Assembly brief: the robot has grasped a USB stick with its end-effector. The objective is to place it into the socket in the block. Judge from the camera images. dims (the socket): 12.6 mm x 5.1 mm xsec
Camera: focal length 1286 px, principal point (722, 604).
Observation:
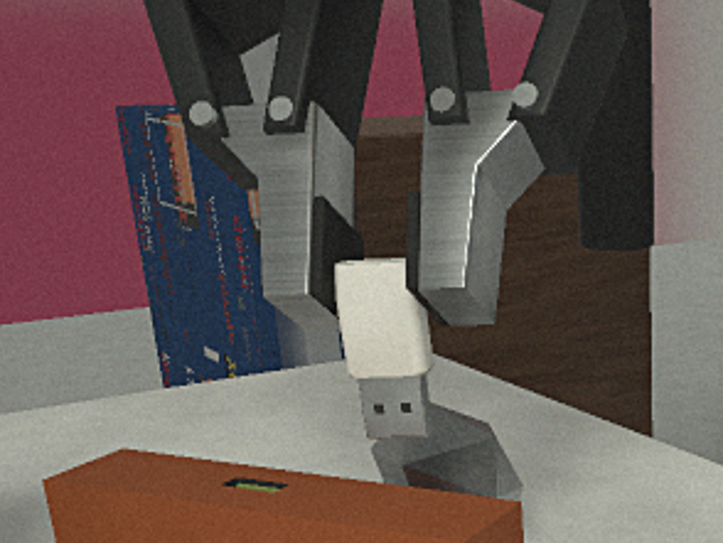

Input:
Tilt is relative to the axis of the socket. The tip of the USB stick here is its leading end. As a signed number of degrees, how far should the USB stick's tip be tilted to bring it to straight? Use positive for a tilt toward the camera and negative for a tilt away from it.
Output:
-4°
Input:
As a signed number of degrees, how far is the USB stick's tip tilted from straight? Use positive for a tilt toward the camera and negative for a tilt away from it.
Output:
+4°
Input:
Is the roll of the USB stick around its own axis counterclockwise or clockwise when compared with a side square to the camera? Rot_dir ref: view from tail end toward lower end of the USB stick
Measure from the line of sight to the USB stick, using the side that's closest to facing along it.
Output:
Clockwise
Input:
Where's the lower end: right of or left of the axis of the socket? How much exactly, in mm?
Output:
Right, 28 mm
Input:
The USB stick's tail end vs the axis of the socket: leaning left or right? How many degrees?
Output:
Left, 3 degrees
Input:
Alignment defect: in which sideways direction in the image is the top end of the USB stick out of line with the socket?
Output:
Left
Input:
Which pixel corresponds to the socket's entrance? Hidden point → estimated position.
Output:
(255, 484)
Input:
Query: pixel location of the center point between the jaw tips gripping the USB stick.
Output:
(382, 310)
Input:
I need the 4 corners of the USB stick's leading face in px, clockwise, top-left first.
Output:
(366, 438), (374, 433), (434, 431), (427, 436)
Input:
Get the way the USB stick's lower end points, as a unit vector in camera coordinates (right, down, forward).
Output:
[0.05, 0.93, 0.36]
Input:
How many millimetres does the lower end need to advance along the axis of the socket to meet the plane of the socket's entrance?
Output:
10 mm
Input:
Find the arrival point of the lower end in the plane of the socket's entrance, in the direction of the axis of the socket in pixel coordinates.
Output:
(405, 483)
